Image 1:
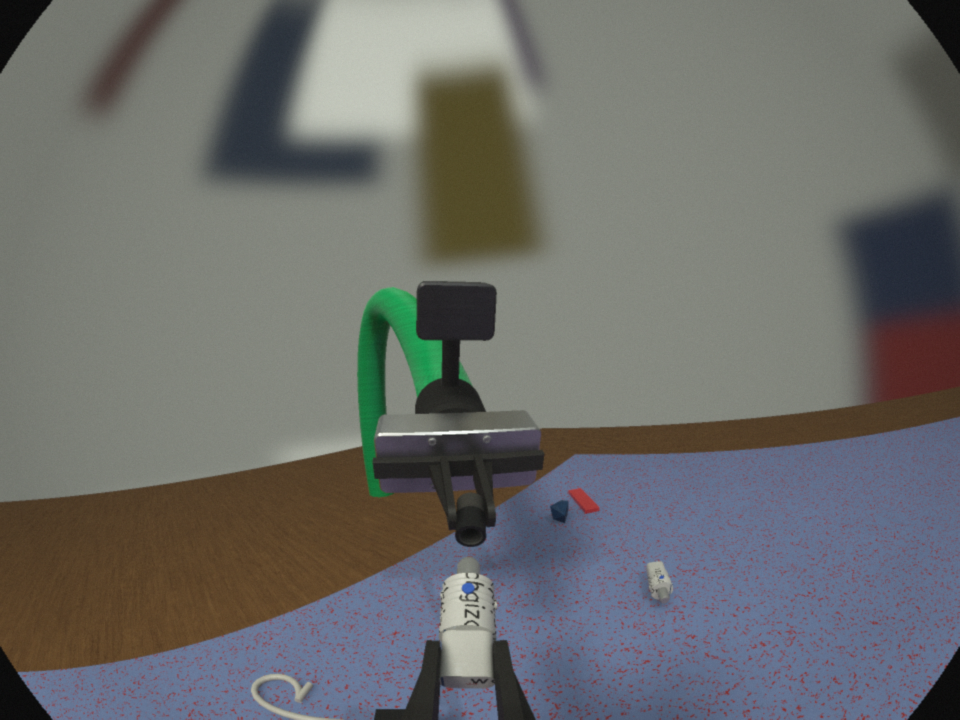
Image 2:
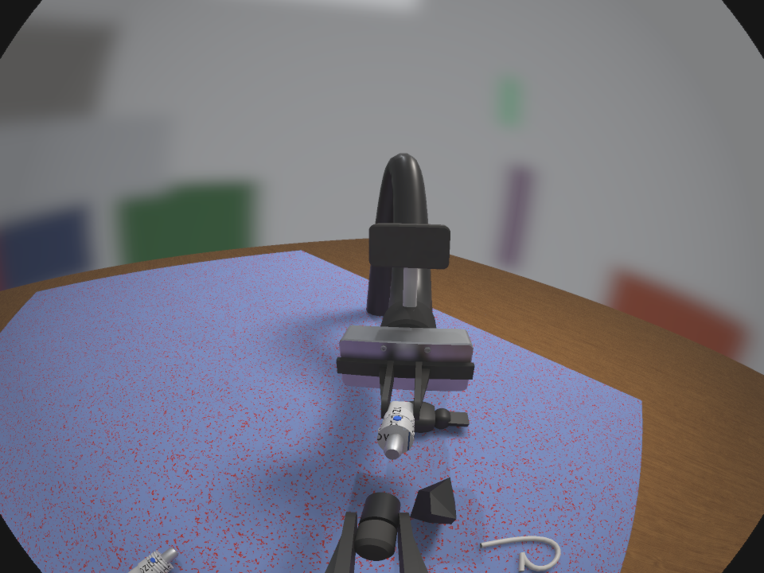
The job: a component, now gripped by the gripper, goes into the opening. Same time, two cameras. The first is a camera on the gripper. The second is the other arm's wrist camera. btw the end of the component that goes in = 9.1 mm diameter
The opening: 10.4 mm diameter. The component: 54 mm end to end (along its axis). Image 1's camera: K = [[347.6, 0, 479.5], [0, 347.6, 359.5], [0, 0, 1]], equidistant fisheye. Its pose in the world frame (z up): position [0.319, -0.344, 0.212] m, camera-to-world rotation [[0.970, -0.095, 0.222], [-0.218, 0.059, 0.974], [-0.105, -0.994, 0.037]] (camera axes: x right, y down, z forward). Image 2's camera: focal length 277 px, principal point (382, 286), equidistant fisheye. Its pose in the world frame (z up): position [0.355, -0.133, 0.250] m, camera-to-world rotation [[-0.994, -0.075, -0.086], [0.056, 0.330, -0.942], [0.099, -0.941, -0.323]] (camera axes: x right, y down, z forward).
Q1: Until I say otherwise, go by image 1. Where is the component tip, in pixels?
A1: (468, 561)

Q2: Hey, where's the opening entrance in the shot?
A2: (470, 536)

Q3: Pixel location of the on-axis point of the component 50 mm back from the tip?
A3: (467, 671)

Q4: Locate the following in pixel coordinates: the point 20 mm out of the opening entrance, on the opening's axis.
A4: (471, 567)

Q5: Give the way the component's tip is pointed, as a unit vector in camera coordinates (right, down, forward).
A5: [-0.01, -0.27, 0.96]

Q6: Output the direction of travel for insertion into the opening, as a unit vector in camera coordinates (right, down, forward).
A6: [-0.03, -0.27, 0.96]

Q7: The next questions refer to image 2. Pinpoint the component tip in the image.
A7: (392, 454)

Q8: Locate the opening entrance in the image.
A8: (382, 504)

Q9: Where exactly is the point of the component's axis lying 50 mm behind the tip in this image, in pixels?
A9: (400, 411)

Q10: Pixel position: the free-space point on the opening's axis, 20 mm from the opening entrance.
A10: (388, 477)

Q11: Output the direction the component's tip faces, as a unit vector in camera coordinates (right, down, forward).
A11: [-0.15, 0.01, -0.99]

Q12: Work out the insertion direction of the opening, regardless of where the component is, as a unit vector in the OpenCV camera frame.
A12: [-0.13, 0.00, -0.99]

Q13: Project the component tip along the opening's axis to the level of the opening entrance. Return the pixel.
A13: (385, 487)

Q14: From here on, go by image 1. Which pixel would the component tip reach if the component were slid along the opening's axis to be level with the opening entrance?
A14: (468, 521)

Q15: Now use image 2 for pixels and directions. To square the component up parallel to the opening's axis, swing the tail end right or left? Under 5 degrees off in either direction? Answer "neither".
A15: neither

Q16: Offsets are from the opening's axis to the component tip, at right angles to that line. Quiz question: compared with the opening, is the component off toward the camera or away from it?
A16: Toward it

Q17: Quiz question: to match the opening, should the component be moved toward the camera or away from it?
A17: Away from it

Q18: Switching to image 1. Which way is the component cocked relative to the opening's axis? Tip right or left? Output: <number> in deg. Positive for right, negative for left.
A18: +1
